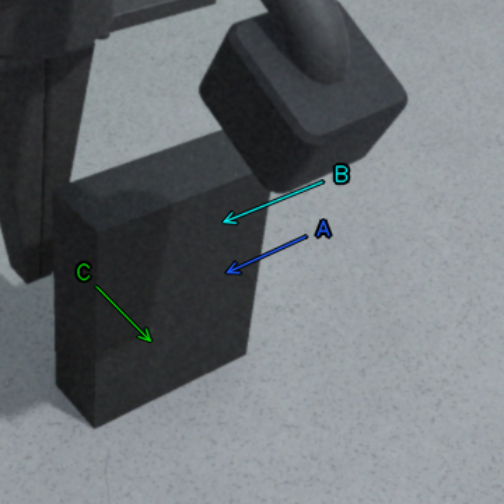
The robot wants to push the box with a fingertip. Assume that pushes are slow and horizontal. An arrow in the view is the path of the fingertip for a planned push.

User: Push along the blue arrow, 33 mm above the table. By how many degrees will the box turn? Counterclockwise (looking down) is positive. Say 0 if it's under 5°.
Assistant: 0
